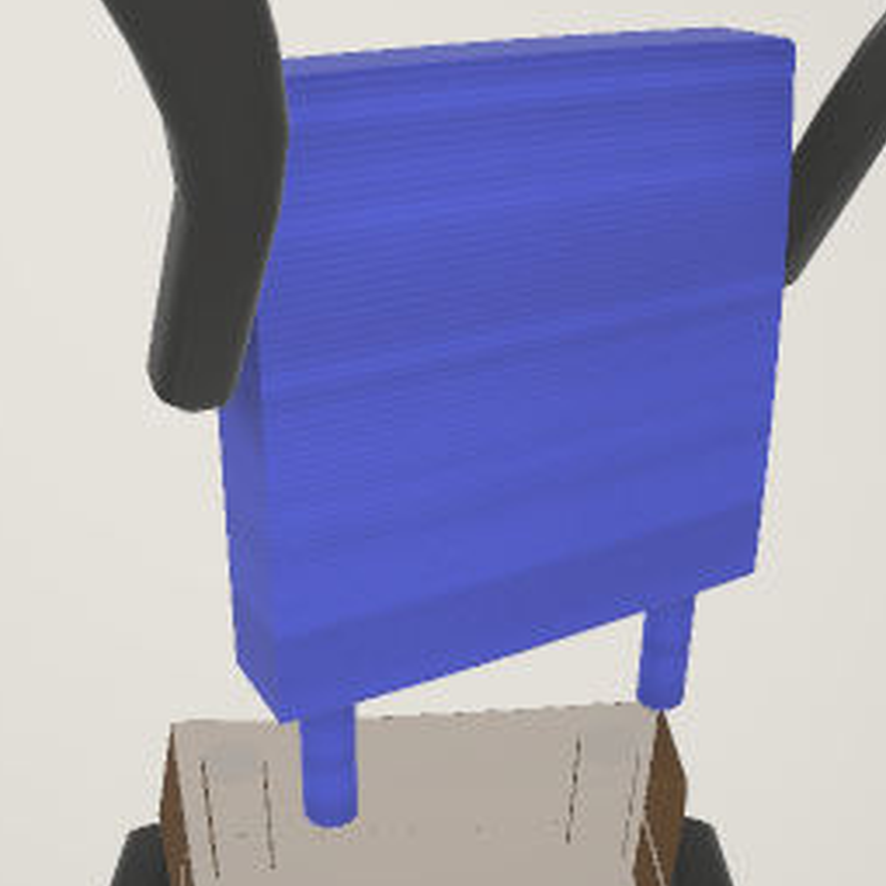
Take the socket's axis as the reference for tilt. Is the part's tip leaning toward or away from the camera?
It's leaning toward the camera.
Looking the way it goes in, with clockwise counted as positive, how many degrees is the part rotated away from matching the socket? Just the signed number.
-24
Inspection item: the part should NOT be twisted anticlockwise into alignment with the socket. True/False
True
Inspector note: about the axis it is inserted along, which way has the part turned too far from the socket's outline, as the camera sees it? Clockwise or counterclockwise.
counterclockwise
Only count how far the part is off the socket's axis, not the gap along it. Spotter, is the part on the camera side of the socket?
Yes
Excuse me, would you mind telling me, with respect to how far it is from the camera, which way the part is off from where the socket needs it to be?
Too near the camera
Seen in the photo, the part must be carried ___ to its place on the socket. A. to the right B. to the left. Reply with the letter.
B
